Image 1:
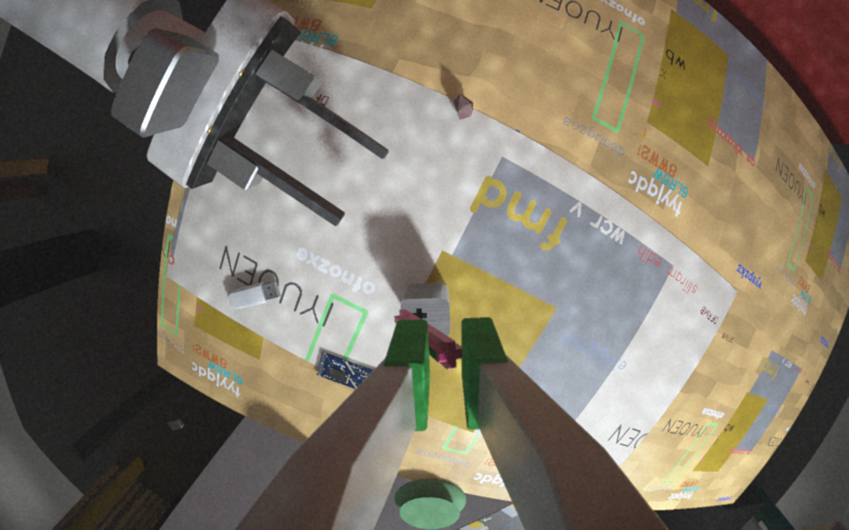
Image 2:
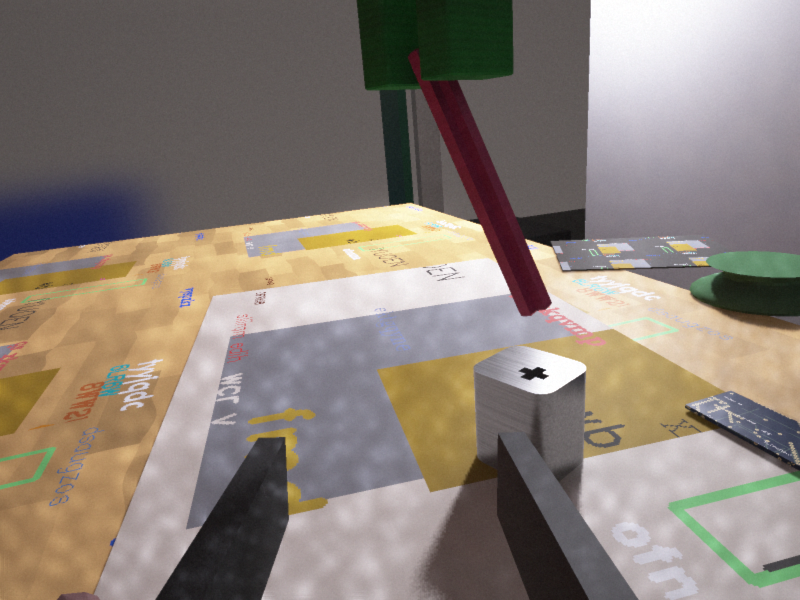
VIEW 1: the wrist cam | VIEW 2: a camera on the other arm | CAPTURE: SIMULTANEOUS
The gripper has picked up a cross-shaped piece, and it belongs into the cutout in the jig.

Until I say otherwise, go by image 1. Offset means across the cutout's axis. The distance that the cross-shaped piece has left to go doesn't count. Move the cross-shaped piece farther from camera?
Yes
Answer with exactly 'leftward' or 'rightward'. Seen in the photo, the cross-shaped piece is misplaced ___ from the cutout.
leftward
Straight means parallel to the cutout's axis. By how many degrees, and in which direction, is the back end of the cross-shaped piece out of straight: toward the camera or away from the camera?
16°, toward the camera
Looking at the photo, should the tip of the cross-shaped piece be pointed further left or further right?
It should be pointed further right.
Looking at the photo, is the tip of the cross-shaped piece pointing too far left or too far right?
It's pointing too far left.
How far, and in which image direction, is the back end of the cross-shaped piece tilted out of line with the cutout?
15° to the right
